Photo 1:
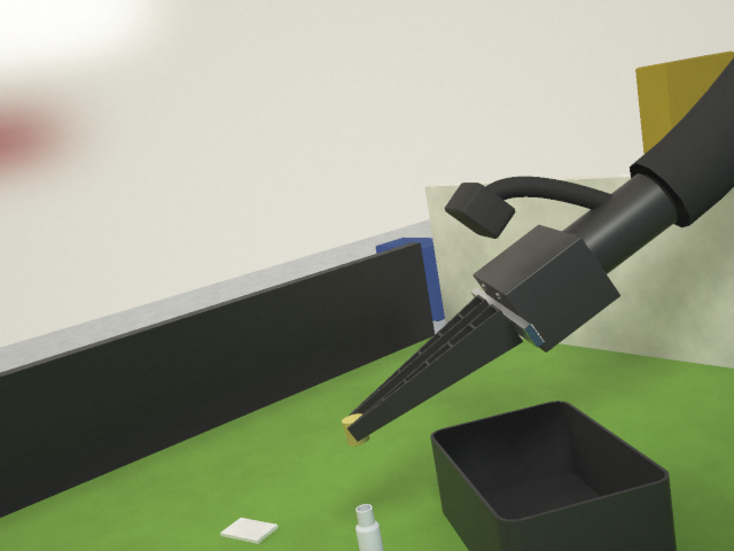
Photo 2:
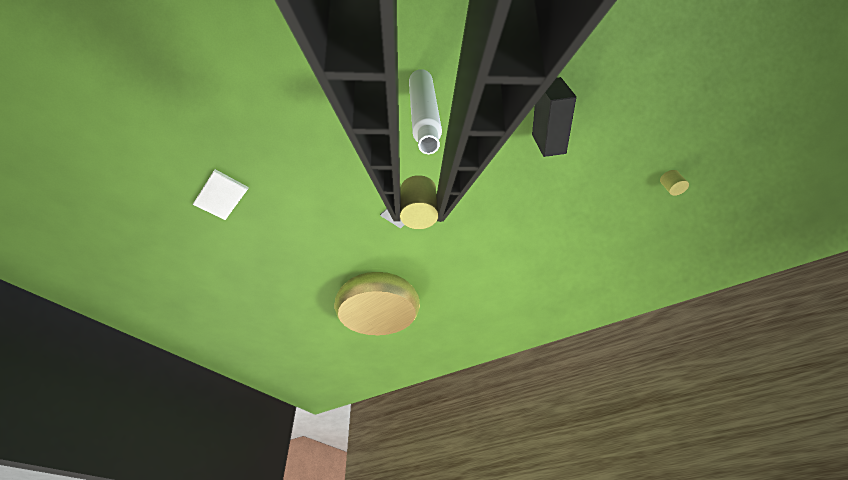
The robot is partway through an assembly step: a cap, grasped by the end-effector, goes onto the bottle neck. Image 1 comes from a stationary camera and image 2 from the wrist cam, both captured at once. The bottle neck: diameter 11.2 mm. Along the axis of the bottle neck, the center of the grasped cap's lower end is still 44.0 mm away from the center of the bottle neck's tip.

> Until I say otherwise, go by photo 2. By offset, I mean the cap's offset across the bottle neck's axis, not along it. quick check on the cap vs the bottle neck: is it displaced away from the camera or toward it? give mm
toward the camera, 6.1 mm

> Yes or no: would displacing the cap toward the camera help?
No

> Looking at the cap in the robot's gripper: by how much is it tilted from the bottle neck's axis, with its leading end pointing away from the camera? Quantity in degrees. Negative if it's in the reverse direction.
-5

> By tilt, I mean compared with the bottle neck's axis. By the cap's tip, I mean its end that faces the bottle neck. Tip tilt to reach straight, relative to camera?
5° away from the camera.

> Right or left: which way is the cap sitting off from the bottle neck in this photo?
left
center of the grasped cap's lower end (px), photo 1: x=359, y=441
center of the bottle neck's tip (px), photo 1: x=363, y=508
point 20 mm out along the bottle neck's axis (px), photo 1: x=358, y=480
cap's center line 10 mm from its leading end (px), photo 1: x=355, y=427
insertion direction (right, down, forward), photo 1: [0.17, 0.97, 0.20]
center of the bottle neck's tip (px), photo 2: x=428, y=145
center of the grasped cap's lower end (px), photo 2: x=418, y=188
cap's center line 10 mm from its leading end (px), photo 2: x=418, y=205
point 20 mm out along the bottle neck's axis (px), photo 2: x=431, y=166
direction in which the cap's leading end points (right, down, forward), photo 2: [-0.03, -0.77, 0.64]
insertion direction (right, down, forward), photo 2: [-0.06, -0.71, 0.71]
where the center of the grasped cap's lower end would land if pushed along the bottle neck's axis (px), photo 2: x=414, y=135
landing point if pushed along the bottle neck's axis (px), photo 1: x=370, y=501
